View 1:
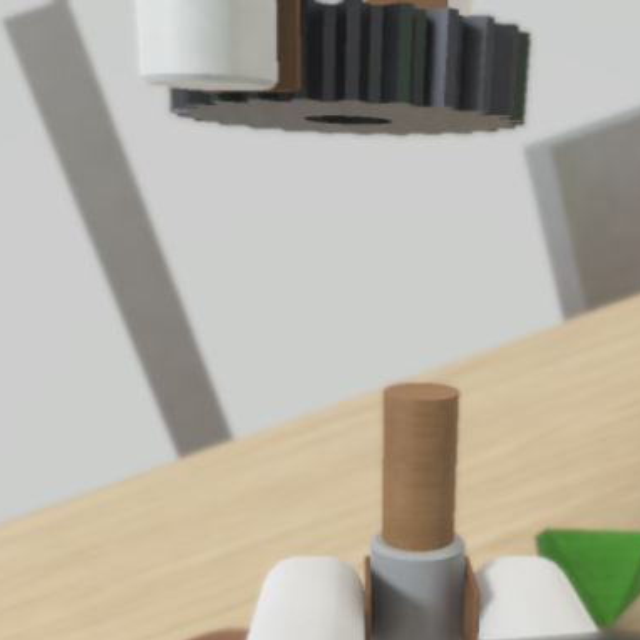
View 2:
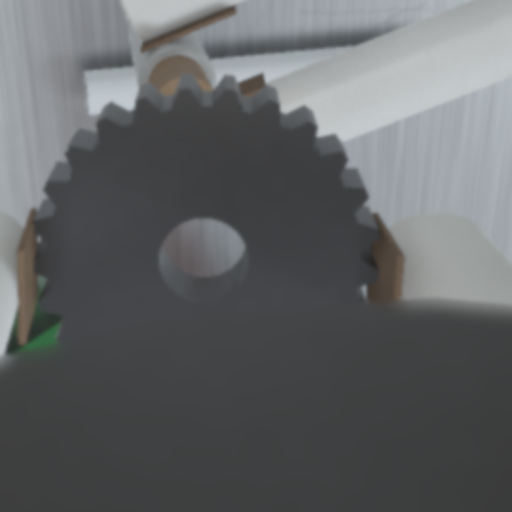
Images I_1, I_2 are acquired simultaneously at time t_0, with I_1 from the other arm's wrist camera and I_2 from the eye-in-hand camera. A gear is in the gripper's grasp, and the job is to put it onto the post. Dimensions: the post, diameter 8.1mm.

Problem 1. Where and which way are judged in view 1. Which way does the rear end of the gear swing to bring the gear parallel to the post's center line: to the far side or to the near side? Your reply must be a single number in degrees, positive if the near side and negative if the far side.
5
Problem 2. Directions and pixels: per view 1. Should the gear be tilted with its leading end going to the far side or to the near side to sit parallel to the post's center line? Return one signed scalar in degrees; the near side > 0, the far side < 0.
-5
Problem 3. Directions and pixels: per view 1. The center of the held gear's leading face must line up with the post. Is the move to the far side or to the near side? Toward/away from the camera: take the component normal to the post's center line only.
Near side
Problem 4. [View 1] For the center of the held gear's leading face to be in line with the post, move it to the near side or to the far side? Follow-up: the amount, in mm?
3 mm to the near side
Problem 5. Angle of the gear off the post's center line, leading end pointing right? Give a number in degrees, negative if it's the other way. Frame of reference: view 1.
-2
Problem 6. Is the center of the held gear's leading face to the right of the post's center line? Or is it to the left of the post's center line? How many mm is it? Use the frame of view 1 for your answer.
8 mm left
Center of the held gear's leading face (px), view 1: [348, 120]
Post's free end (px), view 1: [421, 391]
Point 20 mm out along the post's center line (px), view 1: [425, 189]
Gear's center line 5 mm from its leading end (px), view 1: [349, 63]
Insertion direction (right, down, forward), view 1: [0.00, 0.91, 0.42]
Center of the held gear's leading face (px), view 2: [204, 237]
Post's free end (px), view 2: [186, 109]
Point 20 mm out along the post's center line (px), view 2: [199, 147]
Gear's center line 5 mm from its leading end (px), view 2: [203, 253]
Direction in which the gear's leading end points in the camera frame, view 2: [0.05, -0.33, 0.94]
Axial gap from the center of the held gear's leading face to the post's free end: 26 mm
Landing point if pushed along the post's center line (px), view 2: [186, 174]
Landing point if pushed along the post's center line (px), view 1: [349, 384]
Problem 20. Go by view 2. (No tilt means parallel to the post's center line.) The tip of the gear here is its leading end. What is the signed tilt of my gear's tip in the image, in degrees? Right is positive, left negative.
6°
